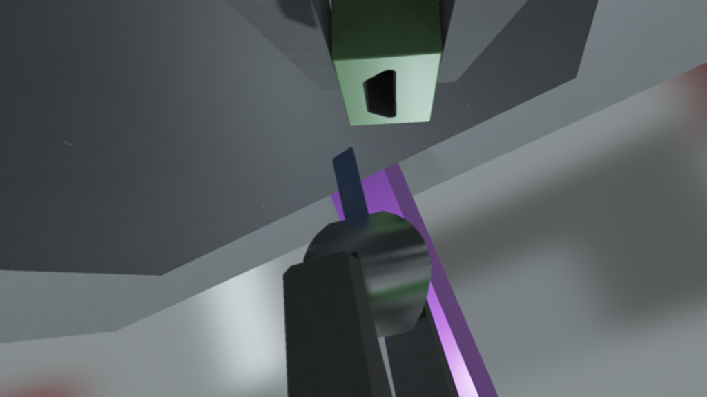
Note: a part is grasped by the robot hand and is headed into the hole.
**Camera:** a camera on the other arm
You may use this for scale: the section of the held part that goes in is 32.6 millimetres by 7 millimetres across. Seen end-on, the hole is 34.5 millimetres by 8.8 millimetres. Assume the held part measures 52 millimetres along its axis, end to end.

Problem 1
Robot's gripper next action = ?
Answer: Swing the part's tail end 11° left and 4° to the far side, pivoting on its tip. Shift the part 11.7 mm right. Then slide it straight in.
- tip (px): [346, 168]
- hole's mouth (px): [380, 97]
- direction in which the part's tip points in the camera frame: [-0.21, -0.93, 0.30]
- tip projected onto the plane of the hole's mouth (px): [345, 97]
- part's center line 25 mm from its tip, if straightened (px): [348, 246]
